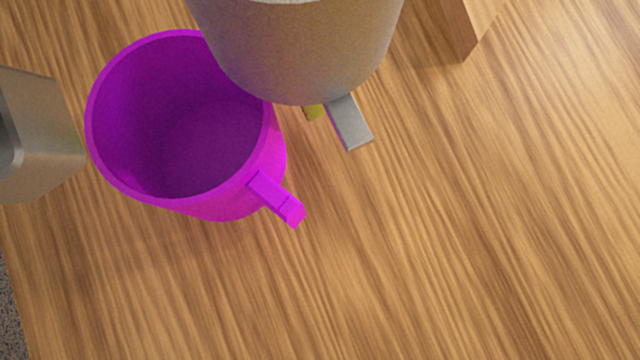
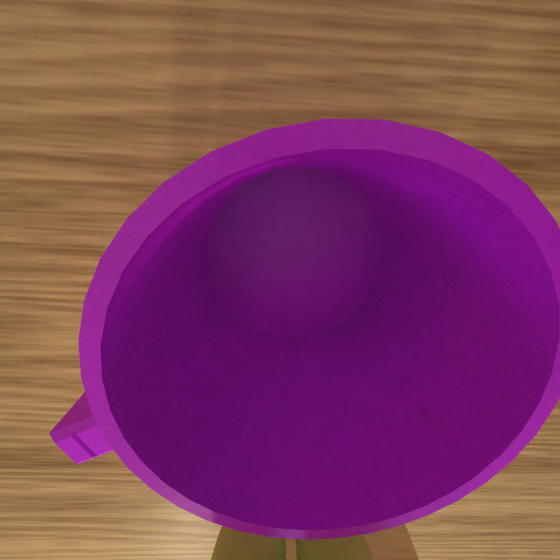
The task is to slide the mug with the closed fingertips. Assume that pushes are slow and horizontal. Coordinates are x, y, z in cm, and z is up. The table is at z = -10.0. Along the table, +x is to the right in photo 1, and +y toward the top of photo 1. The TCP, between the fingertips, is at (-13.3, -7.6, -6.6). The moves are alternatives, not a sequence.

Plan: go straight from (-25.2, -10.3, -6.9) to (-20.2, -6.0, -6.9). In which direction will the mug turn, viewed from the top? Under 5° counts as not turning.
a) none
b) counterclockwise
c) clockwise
c

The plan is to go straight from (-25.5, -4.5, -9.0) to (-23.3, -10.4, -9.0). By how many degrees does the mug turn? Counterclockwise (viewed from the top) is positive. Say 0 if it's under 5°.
35

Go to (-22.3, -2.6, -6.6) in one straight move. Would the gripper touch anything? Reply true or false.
true

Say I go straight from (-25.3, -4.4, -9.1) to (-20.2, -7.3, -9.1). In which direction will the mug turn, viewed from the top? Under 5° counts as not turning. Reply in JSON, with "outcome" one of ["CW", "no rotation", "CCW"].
{"outcome": "CW"}

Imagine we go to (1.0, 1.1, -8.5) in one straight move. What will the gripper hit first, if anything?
The trapezoidal block

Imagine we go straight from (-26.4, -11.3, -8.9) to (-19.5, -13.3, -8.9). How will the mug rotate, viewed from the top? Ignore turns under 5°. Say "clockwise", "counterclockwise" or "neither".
counterclockwise

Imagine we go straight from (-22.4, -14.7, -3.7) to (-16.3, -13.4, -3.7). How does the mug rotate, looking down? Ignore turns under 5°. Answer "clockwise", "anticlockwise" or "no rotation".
anticlockwise

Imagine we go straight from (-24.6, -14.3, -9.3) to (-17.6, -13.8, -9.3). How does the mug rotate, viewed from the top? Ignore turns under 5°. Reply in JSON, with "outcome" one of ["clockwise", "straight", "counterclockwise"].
{"outcome": "counterclockwise"}
